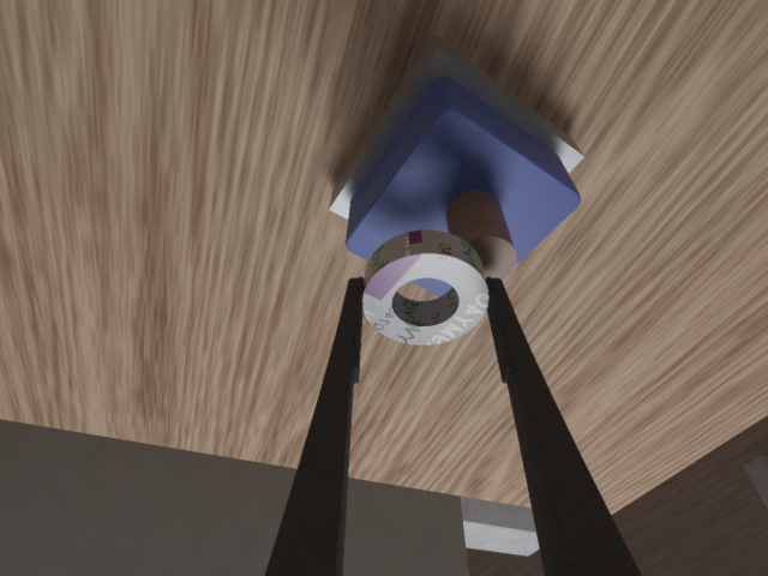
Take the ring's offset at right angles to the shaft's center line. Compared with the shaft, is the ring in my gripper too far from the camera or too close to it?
It's too far from the camera.
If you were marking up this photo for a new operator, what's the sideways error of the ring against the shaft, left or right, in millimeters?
Left, 17.1 mm
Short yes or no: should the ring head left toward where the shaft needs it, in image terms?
No
